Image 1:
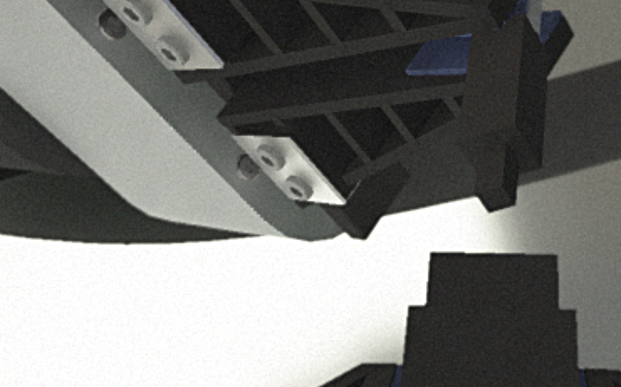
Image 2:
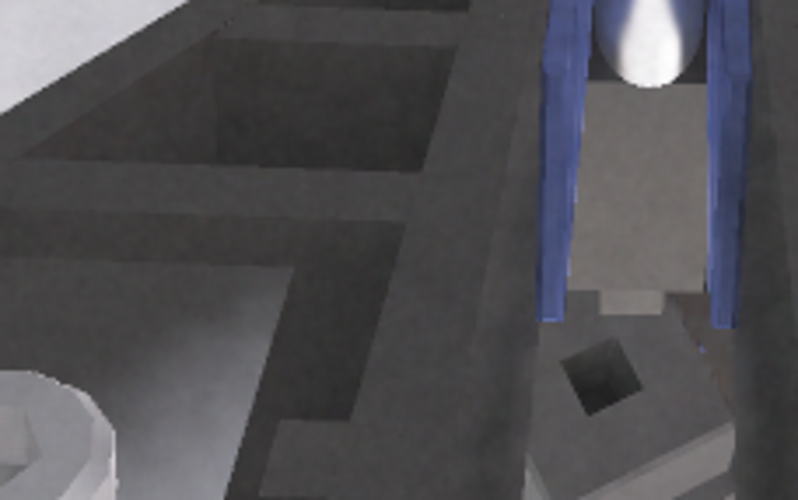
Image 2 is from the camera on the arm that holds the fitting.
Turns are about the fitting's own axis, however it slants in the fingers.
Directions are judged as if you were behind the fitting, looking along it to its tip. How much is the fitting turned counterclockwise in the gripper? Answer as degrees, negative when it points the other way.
1.7
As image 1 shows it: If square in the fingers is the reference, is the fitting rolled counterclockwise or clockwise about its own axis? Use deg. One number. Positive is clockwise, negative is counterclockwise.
1.7
